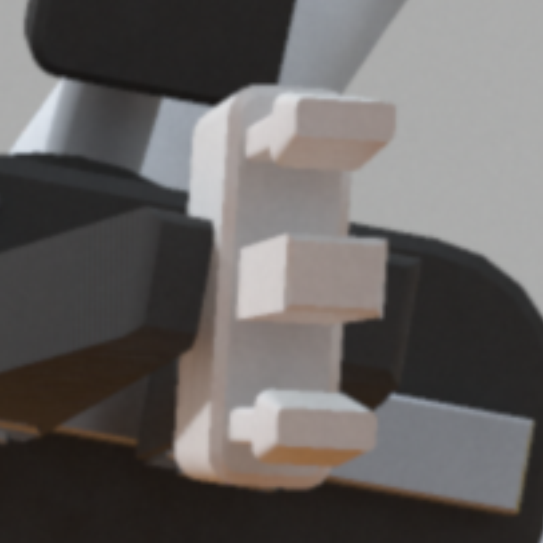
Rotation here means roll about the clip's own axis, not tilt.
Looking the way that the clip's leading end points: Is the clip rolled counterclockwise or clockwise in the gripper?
clockwise
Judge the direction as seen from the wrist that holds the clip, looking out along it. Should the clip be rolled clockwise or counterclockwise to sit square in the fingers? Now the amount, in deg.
7° counterclockwise
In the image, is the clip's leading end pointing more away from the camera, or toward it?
toward
